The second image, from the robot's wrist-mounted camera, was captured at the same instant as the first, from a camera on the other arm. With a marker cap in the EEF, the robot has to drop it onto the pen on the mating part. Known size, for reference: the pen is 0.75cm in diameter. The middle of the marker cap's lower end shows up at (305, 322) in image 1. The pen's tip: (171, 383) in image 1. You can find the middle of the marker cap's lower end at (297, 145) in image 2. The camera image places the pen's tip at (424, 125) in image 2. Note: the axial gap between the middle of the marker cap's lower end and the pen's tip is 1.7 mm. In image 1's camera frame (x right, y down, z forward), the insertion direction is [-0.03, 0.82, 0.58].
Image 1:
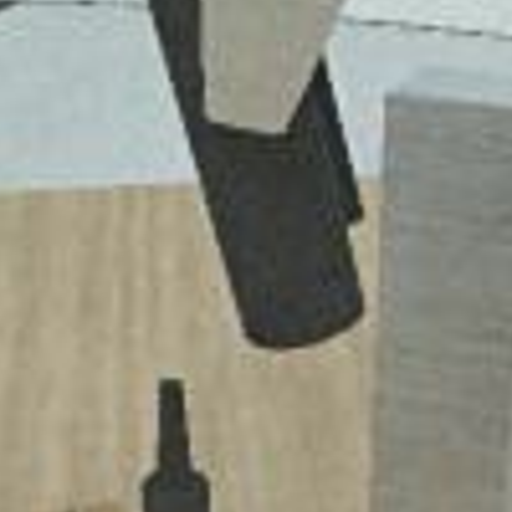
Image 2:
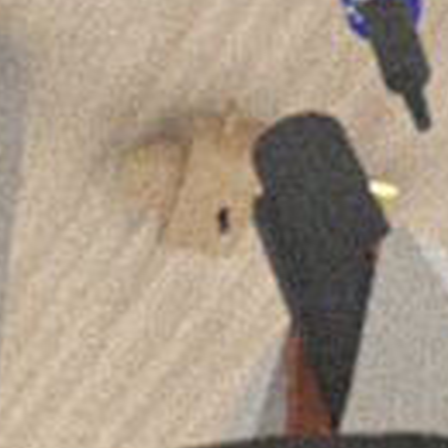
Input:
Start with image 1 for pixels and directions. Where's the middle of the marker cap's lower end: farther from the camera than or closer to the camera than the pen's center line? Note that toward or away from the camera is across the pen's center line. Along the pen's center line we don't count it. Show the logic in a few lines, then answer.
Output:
Image 1: leading end at (305, 322), pen at (171, 383)
Image 2: leading end at (297, 145), pen at (424, 125)
Let g be the gap along the axis, d the offset away from image 1's camera, and s the offset to the right in image 1
s ≈ 13.3 mm
In image 1 it looks 5.7 mm out along the axis: 0.9 g + 0.44 d - 0.02 s = 5.7
In image 2 it looks -15.9 mm across the axis (right is positive): -0.82 d - 0.57 s = -15.9
Solving: g = 1.7 mm, d = 10.1 mm
Final answer: farther

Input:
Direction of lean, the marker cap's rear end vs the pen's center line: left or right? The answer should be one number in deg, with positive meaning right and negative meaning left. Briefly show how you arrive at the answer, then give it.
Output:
Leading end at (305, 322)
20 mm back along its center line: (255, 139)
If it were straight, that would be at (308, 133)
The difference has a component of 52.7 px left
At about 10.47 px/mm, that's 52.7 / 10.47 = 5.0 mm
Its rear end leans asin(5.0 / 20) = 14° that way, so its leading end points right
Final answer: -14
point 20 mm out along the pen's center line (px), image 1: (164, 185)
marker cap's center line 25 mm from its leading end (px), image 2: (365, 301)
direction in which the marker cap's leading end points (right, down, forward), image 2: [-0.30, -0.72, 0.62]
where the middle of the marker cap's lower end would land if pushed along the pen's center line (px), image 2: (295, 137)
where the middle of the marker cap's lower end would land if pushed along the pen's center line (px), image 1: (305, 337)
